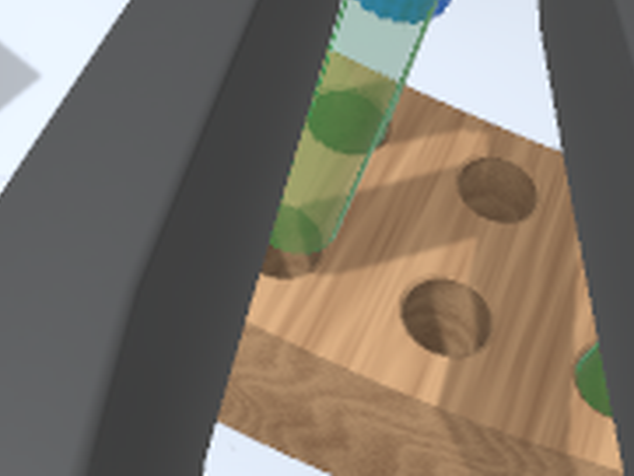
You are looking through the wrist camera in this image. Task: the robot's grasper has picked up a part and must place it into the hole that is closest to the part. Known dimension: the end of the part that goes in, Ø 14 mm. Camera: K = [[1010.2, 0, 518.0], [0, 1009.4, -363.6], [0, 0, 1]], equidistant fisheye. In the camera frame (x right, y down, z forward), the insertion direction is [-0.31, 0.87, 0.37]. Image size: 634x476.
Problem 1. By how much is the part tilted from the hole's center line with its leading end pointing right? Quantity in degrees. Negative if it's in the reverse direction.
-1
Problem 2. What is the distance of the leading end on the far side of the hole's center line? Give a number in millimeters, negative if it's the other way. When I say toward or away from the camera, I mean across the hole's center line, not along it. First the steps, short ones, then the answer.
Leading end at (292, 219), hole at (278, 236)
Gap along the axis ≈ 8.1 mm
Pushed straight in, it lands at (284, 244)
Its miss has a component of 5.8 px to the near side
Scale that way ≈ 5.09 px/mm
Offset = 5.8 / 5.09 = 1.1 mm
Final answer: -1.1
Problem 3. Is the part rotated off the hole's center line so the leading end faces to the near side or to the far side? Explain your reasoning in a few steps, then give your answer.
Leading end at (292, 219)
30 mm back along its center line: (339, 98)
If it were straight, that would be at (329, 107)
The difference has a component of 11.4 px to the far side
At about 5.61 px/mm, that's 11.4 / 5.61 = 2.0 mm
Its top leans asin(2.0 / 30) = 4° that way, so its leading end points to the near side
Final answer: Near side
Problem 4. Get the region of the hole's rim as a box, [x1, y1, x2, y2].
[233, 199, 324, 275]
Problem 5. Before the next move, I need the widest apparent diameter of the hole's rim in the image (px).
93
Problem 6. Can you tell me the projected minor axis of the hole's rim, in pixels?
73
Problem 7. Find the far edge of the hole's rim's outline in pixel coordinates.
(290, 202)
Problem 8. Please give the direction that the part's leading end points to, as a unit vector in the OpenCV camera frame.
[-0.34, 0.89, 0.31]
